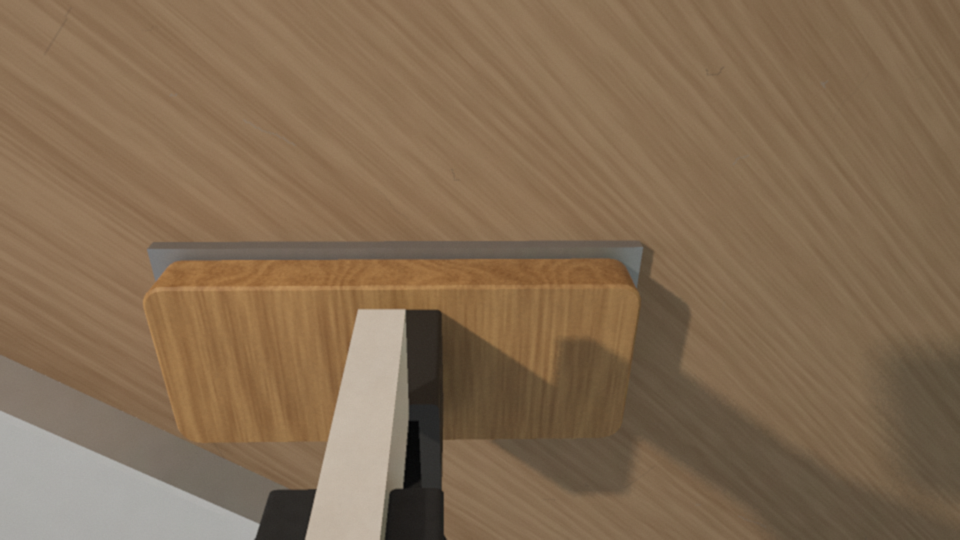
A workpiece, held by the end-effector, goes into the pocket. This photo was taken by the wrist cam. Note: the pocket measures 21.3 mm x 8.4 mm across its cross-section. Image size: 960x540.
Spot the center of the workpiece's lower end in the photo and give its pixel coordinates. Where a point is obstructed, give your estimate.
(385, 360)

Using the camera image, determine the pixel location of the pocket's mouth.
(396, 467)

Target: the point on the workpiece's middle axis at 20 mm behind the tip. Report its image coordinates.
(371, 455)

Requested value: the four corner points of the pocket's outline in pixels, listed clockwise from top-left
(368, 420), (418, 420), (422, 509), (376, 510)

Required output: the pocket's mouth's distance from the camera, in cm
11.9 cm

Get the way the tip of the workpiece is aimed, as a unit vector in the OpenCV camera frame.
[-0.03, -0.49, 0.87]

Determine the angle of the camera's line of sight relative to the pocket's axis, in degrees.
46

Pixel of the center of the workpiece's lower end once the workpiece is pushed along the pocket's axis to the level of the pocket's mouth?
(386, 353)

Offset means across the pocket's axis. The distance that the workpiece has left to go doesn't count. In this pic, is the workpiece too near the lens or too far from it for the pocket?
Too near

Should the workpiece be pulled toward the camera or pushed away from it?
pushed

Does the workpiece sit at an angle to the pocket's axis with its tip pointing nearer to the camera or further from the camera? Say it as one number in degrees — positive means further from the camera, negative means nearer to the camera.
0

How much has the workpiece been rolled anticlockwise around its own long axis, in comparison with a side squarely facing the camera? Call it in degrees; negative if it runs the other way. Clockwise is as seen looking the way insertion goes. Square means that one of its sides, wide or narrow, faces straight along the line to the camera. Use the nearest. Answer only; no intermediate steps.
9

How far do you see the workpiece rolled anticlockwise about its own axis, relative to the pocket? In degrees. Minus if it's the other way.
-1

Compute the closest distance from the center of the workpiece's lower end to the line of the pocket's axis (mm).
24.4
